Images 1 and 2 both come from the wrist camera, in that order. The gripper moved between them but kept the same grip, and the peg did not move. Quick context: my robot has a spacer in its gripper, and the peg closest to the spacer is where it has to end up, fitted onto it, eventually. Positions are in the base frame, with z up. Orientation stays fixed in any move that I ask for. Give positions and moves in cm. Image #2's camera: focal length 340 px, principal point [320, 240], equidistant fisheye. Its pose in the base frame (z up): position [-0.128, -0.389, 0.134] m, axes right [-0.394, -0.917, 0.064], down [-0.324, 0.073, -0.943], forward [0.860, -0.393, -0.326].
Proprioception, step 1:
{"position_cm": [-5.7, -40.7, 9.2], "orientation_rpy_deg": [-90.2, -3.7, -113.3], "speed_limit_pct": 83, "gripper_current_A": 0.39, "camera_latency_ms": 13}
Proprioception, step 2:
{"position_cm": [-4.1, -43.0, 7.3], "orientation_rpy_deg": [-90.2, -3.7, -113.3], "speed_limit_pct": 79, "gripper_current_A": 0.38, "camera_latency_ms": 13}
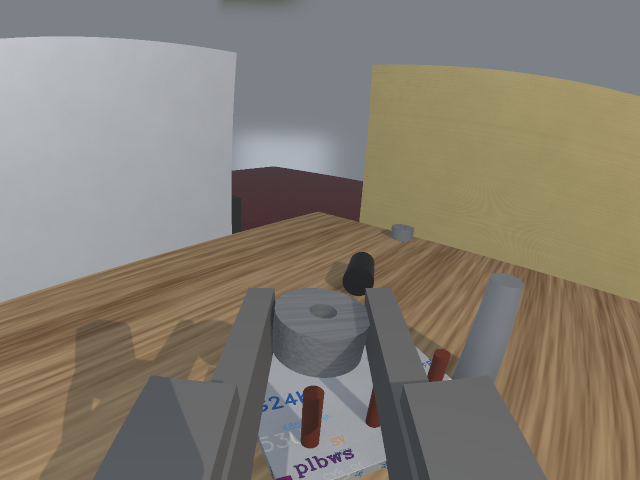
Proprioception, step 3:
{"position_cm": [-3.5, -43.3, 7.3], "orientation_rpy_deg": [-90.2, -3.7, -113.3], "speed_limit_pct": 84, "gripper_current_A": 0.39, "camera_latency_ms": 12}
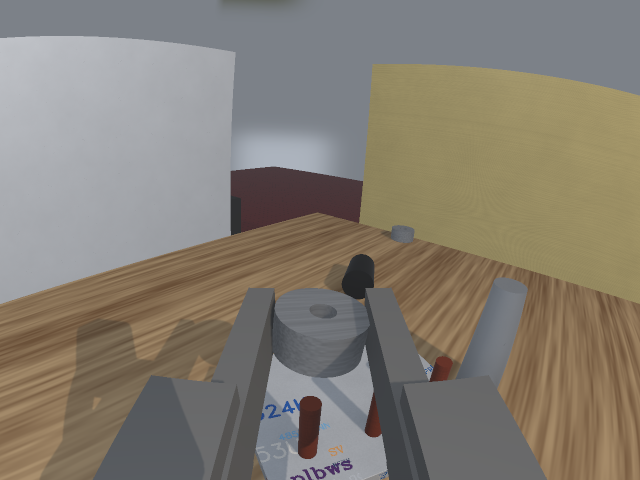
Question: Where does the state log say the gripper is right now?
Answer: [-3.5, -43.3, 7.3]

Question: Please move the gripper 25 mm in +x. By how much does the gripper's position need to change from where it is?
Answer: [2.5, 0.0, 0.0]

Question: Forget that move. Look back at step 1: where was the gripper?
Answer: [-5.7, -40.7, 9.2]

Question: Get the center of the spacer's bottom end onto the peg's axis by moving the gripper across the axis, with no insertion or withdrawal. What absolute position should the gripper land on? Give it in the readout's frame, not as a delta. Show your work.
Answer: Now at [-3.5, -43.3, 7.3]
Move by [-0.1, 0.1, 0.0]
x: -3.5 - 0.1 = -3.6
y: -43.3 + 0.1 = -43.2
z: 7.3 + 0.0 = 7.3
Final answer: [-3.6, -43.2, 7.3]

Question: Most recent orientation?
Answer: [-90.2, -3.7, -113.3]
